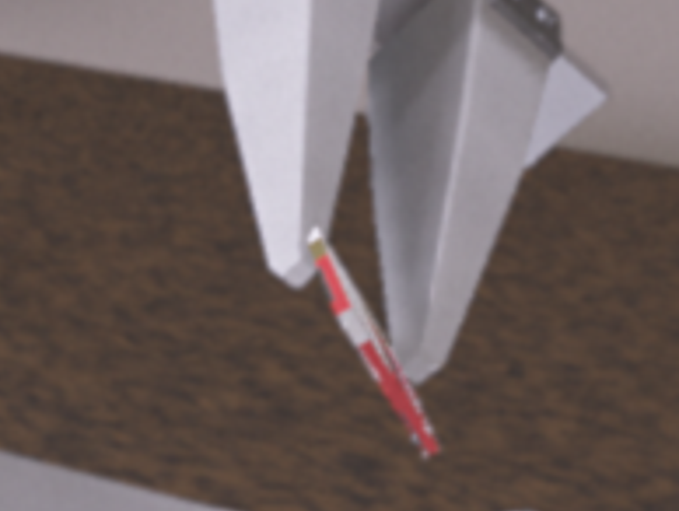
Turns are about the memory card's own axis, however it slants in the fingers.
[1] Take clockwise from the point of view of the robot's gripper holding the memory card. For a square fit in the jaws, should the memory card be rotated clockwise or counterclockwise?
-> clockwise

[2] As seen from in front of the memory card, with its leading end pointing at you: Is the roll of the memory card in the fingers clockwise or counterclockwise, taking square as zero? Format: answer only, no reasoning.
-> clockwise
